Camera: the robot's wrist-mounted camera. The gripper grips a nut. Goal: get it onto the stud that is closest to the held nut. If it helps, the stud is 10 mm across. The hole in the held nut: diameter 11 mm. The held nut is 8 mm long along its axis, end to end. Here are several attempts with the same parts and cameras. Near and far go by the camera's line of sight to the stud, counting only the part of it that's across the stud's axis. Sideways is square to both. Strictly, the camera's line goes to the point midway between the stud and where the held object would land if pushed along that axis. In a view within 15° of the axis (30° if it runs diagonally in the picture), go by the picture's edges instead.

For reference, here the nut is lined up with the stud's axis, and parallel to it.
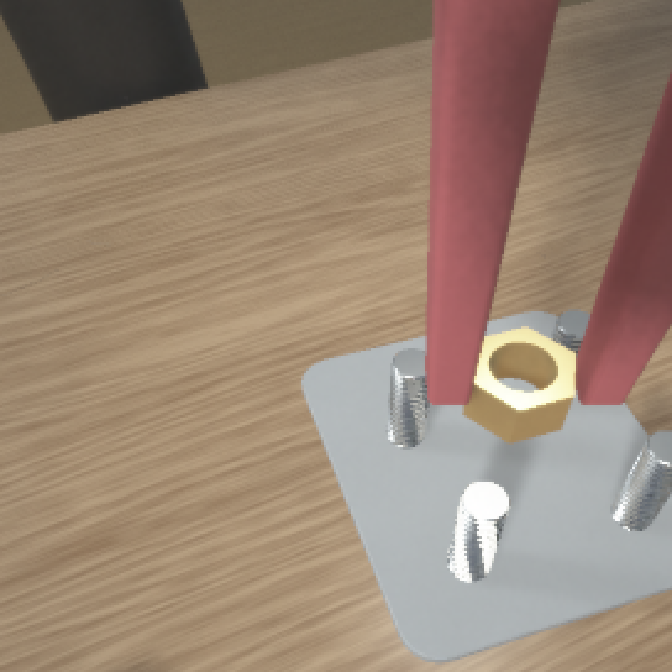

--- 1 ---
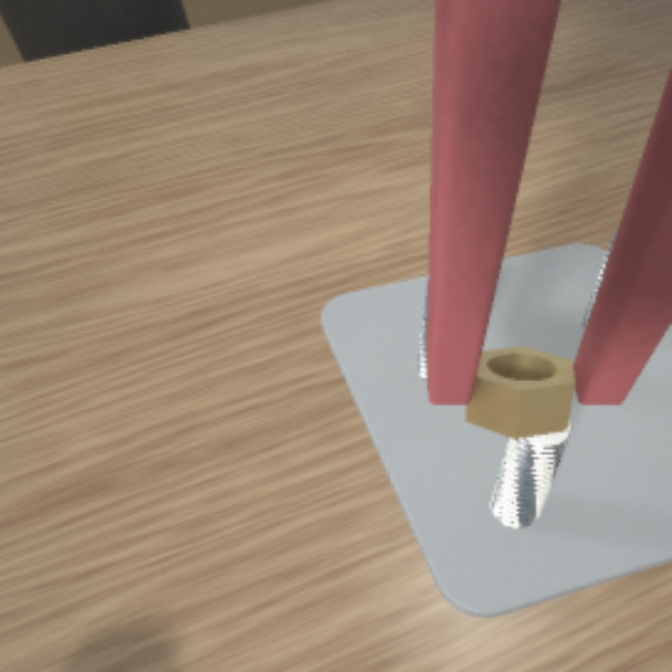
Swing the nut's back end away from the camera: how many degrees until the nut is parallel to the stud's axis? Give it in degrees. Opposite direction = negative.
-21
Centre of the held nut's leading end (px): x=515, y=414
